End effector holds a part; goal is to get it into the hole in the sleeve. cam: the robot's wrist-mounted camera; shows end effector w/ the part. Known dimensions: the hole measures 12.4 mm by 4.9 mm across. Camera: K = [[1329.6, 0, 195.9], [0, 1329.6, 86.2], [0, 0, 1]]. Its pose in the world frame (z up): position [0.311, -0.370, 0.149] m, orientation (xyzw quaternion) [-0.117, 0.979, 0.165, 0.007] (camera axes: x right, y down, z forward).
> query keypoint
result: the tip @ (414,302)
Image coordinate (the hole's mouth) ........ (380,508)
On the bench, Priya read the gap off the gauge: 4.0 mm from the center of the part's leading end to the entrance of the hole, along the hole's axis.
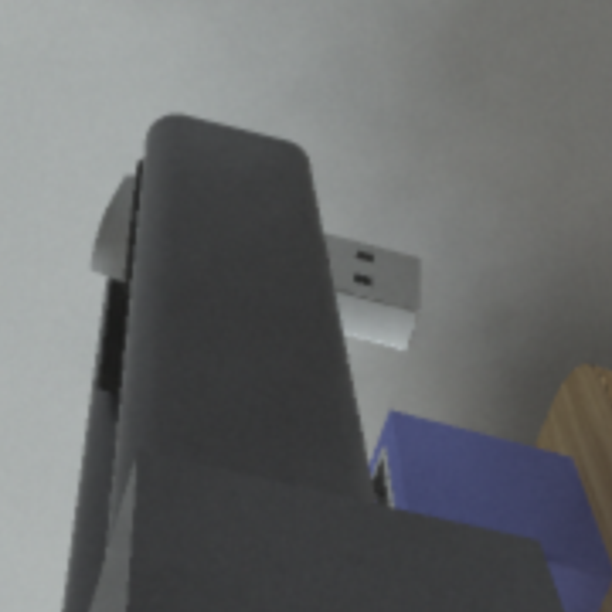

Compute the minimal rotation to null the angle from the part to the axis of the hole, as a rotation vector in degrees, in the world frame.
[0, -6, -3]
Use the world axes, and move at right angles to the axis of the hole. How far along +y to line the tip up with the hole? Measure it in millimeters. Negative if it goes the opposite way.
+24
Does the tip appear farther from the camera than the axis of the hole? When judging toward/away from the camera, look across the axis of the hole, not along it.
No
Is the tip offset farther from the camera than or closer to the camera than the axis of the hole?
Closer
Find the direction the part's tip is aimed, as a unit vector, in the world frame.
[-0.99, -0.02, 0.11]
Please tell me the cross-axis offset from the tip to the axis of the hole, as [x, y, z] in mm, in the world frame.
[0.8, 23.9, -0.1]
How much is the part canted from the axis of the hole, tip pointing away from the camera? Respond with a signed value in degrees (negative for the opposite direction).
-7
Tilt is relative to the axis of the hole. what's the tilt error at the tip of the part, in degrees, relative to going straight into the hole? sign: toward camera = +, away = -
+7°
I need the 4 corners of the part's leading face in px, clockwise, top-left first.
(420,256), (420,311), (407,352), (409,295)
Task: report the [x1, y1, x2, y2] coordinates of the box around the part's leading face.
[407, 256, 420, 352]
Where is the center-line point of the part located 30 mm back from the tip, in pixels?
(122,224)
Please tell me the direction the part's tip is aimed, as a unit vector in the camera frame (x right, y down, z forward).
[0.97, 0.25, -0.08]
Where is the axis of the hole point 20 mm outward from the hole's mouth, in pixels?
(195,460)
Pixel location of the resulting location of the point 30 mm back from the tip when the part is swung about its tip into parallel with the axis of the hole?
(120,224)
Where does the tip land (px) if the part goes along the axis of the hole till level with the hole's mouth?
(453,313)
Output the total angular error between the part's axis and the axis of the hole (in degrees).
7°
